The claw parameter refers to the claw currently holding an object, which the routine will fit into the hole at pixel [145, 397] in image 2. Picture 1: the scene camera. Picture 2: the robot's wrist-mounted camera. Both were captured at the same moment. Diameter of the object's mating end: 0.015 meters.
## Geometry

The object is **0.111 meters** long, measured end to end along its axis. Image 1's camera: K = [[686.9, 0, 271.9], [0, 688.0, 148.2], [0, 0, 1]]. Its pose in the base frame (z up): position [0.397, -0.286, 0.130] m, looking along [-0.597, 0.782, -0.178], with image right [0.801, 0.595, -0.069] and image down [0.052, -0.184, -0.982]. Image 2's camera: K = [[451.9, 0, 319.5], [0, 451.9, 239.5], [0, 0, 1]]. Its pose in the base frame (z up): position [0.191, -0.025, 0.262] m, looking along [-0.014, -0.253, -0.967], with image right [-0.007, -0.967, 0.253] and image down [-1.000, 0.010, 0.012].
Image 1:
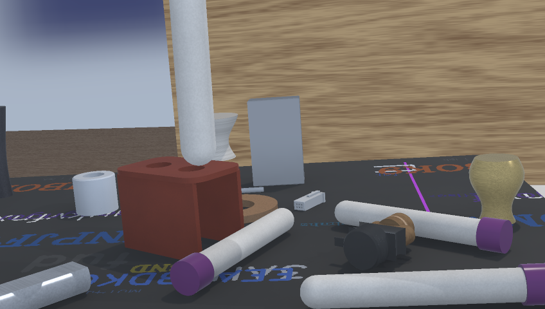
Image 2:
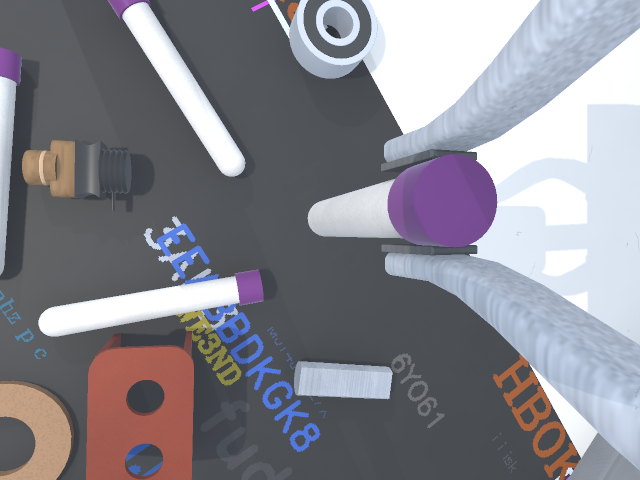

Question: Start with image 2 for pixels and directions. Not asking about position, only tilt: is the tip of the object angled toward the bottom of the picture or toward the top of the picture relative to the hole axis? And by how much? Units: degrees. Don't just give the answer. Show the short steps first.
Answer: Tip at (321, 219)
50 mm back along its center line: (357, 214)
If it were straight, that would be at (360, 214)
The difference has a component of 0.2 px toward the bottom of the picture
At about 3.06 px/mm, that's 0.2 / 3.06 = 0.1 mm
Its back end leans asin(0.1 / 50) = 0° that way
So: 0°

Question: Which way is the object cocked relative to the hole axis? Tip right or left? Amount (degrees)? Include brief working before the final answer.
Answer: Tip at (321, 219)
50 mm back along its center line: (357, 214)
If it were straight, that would be at (360, 214)
The difference has a component of 3.2 px left
At about 2.89 px/mm, that's 3.2 / 2.89 = 1.1 mm
Its back end leans asin(1.1 / 50) = 1° that way, so its tip points right
So: 1° right

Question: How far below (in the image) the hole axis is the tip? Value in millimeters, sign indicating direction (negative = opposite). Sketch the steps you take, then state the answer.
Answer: Tip at (321, 219), hole at (145, 397)
Gap along the axis ≈ 23.1 mm
Pushed straight in, it lands at (309, 220)
Its miss has a component of 170.4 px toward the top of the picture
Scale that way ≈ 2.15 px/mm
Offset = 170.4 / 2.15 = 79.3 mm
So: -79.3
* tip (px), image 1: (199, 164)
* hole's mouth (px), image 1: (191, 168)
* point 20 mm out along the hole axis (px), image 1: (188, 134)
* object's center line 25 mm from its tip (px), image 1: (195, 106)
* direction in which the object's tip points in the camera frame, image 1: [0.06, 0.99, 0.16]
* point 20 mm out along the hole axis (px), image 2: (139, 415)
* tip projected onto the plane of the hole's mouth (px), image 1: (204, 217)
